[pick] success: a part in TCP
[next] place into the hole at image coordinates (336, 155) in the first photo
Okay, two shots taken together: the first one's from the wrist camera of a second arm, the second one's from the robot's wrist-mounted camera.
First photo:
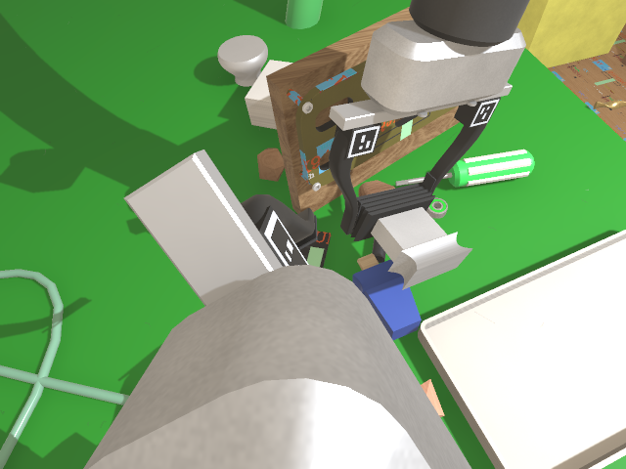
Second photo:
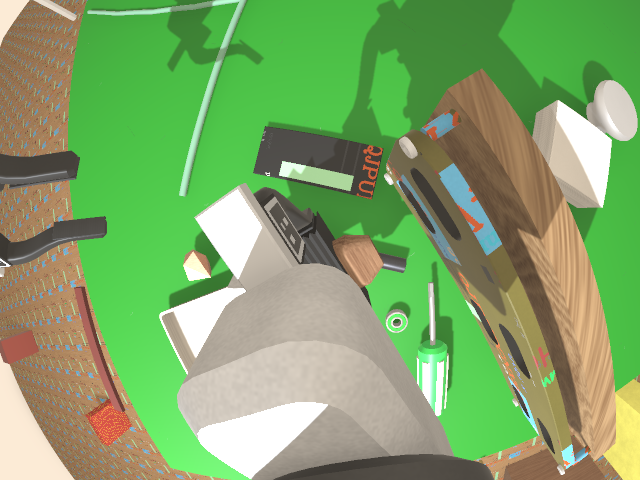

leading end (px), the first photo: [368, 186]
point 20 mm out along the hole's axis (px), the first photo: [354, 172]
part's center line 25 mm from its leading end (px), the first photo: [390, 212]
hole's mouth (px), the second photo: [417, 207]
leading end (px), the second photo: [376, 249]
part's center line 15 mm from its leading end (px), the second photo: [349, 263]
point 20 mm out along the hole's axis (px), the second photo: [380, 232]
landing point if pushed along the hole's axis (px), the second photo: [419, 219]
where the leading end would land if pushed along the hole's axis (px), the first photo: [344, 164]
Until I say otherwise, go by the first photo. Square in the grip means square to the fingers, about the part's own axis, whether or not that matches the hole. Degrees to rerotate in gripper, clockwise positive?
-6°
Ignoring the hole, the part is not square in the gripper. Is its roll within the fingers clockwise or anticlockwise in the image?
Clockwise
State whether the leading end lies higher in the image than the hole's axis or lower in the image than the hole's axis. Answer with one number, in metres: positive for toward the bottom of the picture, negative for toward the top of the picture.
+0.0007
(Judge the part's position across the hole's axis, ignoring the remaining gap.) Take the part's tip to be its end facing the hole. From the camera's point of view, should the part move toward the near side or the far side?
Toward the near side.
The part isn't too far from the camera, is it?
Yes, it is.
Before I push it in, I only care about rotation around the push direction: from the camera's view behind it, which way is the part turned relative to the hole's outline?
Clockwise
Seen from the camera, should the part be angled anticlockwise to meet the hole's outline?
Yes
